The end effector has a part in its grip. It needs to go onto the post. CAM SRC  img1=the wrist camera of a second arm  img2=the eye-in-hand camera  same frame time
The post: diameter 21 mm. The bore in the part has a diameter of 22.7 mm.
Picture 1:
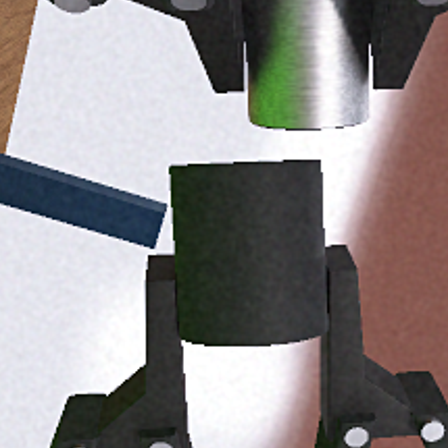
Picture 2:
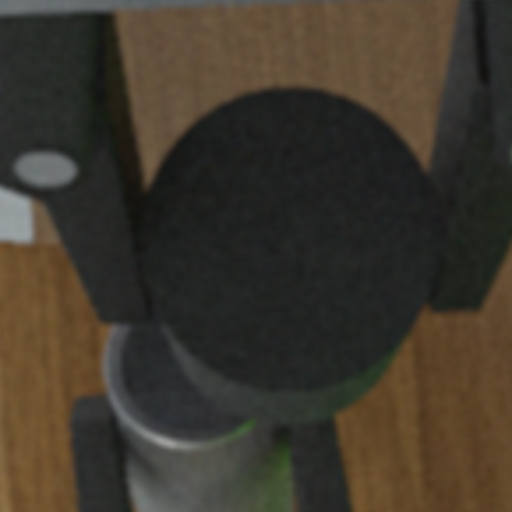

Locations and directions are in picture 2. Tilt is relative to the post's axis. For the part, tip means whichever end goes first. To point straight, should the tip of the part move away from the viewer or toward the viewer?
toward
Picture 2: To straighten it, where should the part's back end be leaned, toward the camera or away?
It should be leaned away from the camera.
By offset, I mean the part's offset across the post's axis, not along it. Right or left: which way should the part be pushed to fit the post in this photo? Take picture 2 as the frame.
It should be pushed to the left.
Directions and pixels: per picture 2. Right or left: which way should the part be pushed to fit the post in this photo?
It should be pushed to the left.
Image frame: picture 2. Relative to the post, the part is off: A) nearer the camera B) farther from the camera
B
